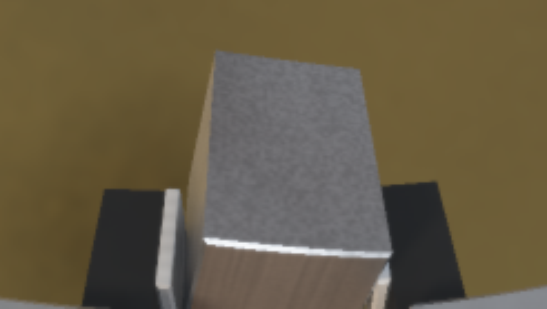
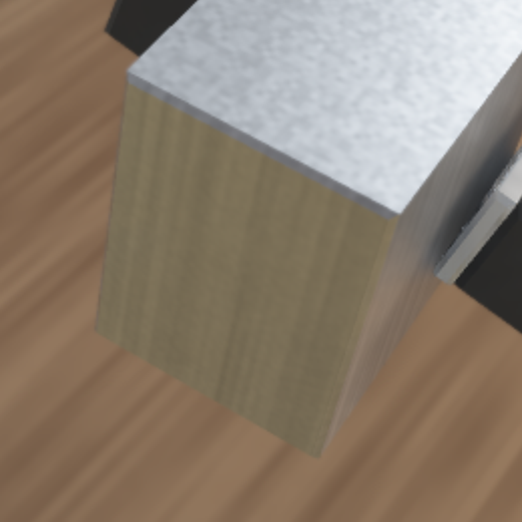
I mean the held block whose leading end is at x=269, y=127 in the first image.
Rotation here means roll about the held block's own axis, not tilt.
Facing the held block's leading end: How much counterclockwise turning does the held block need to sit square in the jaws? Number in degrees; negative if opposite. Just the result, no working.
-11.9

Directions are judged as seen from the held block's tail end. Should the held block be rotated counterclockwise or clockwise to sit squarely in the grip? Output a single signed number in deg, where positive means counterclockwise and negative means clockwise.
11.9

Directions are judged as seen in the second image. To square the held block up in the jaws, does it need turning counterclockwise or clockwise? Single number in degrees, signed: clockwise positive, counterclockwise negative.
11.9

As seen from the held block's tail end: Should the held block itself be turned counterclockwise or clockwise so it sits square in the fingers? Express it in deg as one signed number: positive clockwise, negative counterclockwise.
-11.9

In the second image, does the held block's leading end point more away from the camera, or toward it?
Toward
